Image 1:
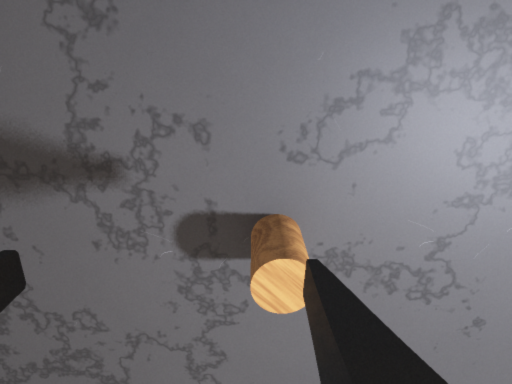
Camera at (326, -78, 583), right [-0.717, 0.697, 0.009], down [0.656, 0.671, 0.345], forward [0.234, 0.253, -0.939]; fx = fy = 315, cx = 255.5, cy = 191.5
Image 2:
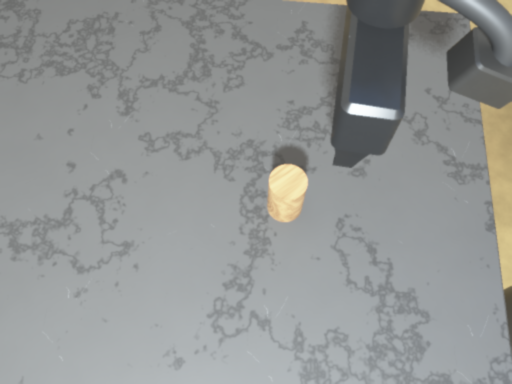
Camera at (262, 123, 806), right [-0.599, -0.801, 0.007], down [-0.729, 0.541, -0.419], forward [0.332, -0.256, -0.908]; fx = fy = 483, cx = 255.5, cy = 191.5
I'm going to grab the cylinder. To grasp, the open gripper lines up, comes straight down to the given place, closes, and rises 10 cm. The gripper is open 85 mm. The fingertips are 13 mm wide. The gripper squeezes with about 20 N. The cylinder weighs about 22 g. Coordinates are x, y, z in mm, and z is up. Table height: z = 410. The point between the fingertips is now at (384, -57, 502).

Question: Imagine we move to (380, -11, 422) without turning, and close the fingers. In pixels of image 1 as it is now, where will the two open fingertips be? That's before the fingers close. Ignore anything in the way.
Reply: (193, 232) and (340, 237)

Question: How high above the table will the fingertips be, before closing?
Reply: 12 mm

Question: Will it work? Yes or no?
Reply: Yes
